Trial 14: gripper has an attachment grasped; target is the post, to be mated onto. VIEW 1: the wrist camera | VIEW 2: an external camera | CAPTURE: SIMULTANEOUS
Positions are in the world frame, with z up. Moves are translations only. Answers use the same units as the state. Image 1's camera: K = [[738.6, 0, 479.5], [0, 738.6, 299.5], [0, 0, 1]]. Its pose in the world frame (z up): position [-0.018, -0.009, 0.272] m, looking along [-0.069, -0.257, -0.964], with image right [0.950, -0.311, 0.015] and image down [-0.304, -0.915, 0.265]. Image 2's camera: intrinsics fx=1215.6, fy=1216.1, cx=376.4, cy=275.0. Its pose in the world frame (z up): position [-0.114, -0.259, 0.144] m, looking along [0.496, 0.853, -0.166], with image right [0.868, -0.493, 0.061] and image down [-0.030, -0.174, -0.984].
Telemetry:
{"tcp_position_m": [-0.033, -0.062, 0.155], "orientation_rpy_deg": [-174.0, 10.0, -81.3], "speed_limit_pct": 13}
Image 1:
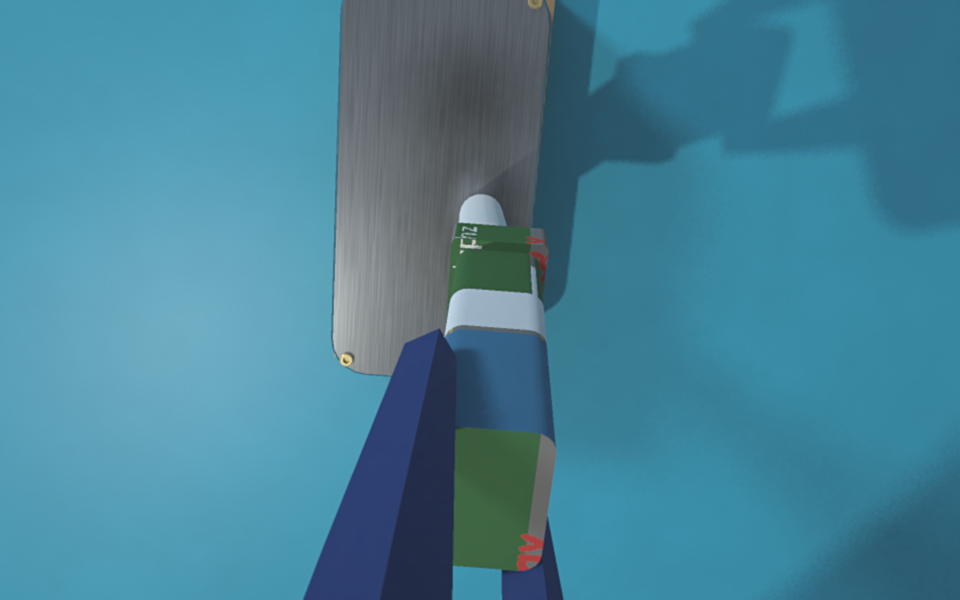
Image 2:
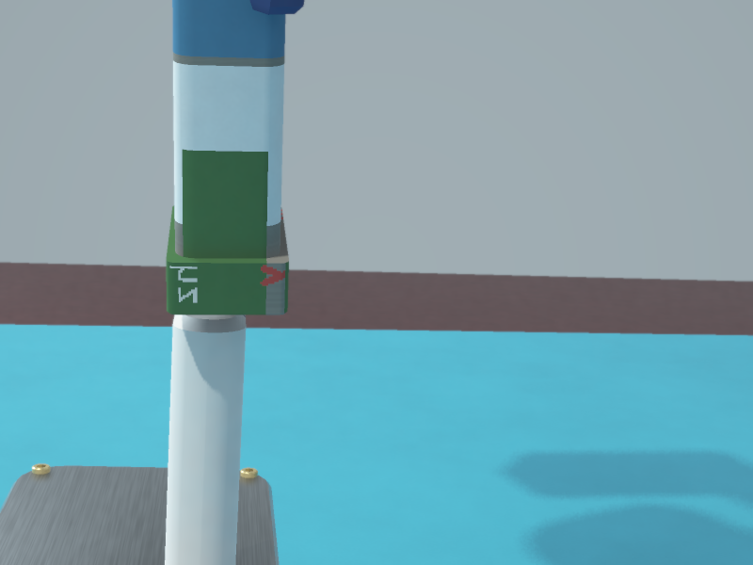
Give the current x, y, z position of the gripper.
[-0.033, -0.062, 0.155]
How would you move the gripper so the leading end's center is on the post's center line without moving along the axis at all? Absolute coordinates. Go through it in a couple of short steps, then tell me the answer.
Now at [-0.033, -0.062, 0.155]
Move by [-0.002, 0.003, 0.000]
x: -0.033 - 0.002 = -0.035
y: -0.062 + 0.003 = -0.059
z: 0.155 + 0.000 = 0.155
Answer: [-0.035, -0.059, 0.155]
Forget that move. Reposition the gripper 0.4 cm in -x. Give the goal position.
[-0.037, -0.062, 0.155]
